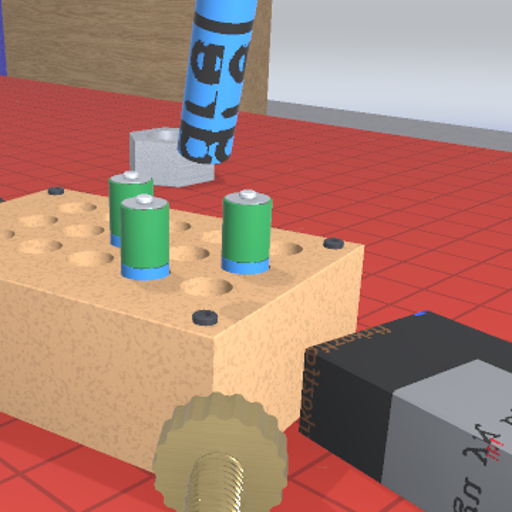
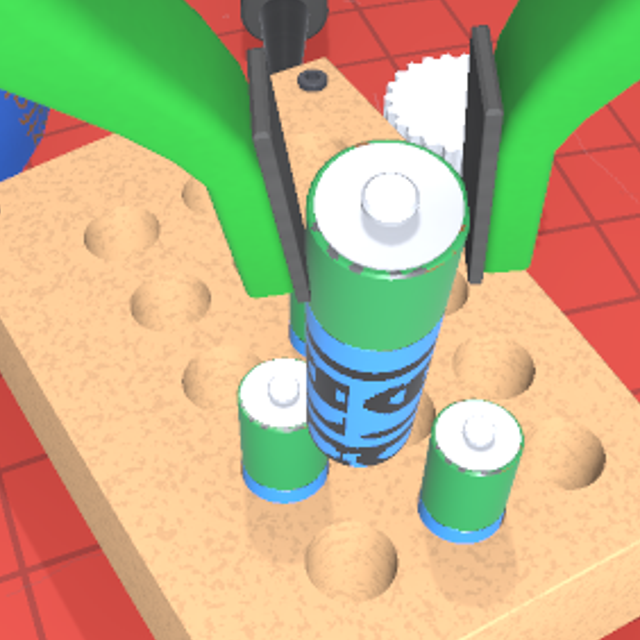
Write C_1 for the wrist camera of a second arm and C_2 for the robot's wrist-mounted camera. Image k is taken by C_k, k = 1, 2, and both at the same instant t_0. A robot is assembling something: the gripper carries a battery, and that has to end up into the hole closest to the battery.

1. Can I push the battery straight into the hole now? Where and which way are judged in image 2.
Not yet. Swing the battery's back end 17° to the far side, pivoting on its bottom. Shift the battery 1.8 mm to the near side. Then slide it straight in.
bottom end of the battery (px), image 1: [203, 152]
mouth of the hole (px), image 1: [206, 286]
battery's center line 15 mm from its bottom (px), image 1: [214, 78]
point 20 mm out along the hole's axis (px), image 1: [208, 190]
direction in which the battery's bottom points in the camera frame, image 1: [-0.10, 0.77, 0.64]
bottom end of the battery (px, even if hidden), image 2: [359, 417]
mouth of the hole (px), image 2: [351, 561]
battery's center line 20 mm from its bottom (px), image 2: [369, 342]
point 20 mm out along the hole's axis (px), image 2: [359, 471]
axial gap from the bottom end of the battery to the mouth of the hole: 27.1 mm
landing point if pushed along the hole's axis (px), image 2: [349, 548]
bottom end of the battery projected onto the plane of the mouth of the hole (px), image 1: [201, 283]

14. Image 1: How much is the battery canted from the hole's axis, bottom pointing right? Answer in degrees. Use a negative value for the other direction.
-7

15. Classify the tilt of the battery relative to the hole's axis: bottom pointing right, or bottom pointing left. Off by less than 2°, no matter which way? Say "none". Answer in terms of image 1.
left

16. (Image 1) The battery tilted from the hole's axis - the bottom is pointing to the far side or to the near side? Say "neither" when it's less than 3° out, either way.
far side

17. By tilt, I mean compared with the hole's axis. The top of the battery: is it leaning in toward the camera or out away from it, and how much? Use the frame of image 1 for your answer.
In toward the camera, 15 degrees

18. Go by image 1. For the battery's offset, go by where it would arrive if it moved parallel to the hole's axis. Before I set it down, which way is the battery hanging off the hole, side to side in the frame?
Left

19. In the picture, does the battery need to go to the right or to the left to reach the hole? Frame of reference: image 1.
It needs to go to the right.
